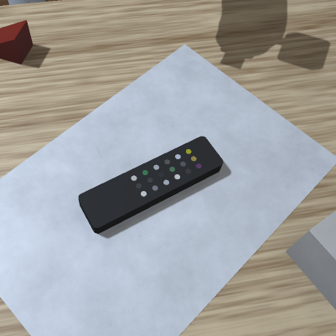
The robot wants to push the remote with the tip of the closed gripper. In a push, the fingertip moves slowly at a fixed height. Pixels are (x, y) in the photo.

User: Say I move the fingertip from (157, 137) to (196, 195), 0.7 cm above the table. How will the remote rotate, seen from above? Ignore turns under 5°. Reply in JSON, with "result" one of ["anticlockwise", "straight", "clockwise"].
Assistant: {"result": "clockwise"}
